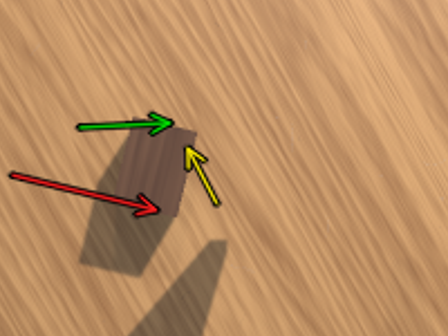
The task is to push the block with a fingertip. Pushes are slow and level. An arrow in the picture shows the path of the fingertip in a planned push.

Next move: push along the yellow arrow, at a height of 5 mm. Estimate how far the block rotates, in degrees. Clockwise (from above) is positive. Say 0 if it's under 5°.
-26

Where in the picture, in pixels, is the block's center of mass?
(155, 168)
